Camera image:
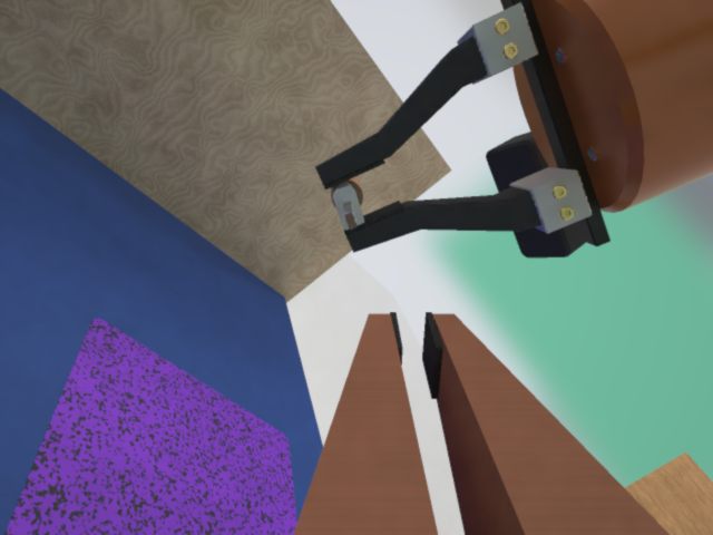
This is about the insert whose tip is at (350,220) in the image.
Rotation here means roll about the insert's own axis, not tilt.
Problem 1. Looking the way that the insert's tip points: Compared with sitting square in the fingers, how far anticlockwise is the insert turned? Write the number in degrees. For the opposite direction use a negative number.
6.8
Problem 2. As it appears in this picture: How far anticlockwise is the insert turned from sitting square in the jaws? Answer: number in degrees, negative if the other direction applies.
-6.8
